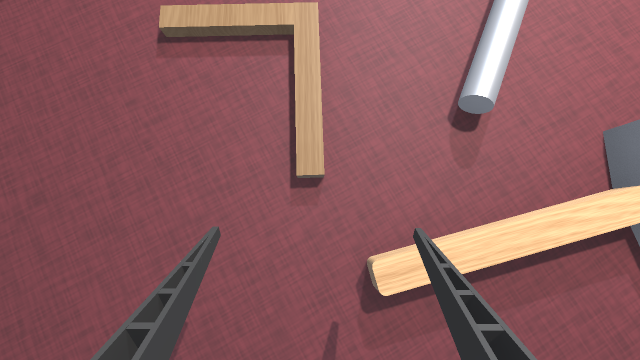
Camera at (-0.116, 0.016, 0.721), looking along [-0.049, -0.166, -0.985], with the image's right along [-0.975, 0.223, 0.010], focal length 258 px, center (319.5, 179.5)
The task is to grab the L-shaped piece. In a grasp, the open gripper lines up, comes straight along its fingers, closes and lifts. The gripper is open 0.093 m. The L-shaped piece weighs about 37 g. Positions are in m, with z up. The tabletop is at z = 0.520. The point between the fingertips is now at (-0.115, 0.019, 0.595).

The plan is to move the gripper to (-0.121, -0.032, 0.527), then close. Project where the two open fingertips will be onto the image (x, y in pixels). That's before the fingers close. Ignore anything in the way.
(249, 161) and (369, 162)

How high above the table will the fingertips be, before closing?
0.007 m

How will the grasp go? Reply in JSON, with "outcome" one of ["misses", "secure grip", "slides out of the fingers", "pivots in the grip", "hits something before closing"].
{"outcome": "secure grip"}
